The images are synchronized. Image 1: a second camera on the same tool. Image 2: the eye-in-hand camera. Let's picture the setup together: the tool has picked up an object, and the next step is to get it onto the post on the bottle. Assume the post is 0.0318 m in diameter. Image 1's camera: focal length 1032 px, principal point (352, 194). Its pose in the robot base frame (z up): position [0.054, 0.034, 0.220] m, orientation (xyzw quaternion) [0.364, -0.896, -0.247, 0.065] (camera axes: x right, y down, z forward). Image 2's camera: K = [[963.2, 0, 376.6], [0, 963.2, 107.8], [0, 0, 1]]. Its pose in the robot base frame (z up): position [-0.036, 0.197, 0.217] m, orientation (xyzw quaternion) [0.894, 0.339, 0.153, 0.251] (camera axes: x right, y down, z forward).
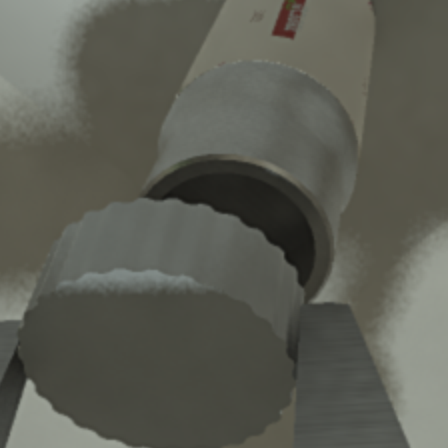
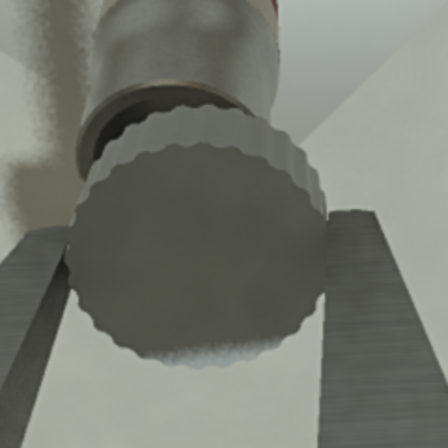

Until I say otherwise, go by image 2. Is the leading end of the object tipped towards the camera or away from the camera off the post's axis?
Away
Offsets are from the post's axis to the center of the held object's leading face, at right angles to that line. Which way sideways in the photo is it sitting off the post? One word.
right
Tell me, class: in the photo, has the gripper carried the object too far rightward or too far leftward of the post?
It has carried it too far rightward.
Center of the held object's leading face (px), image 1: (175, 297)
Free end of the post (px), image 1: (231, 247)
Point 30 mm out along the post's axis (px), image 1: (192, 372)
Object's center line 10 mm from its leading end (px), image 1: (161, 350)
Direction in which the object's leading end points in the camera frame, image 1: [0.06, -0.64, 0.76]
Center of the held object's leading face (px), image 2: (205, 215)
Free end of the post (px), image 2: (174, 163)
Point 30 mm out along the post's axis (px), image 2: (159, 293)
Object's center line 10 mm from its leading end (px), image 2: (201, 249)
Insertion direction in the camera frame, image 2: [-0.10, -0.55, 0.83]
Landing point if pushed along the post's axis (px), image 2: (209, 162)
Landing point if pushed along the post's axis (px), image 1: (194, 245)
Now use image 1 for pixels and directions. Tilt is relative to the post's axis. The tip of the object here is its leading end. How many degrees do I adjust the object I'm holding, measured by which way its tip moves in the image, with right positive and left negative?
4°
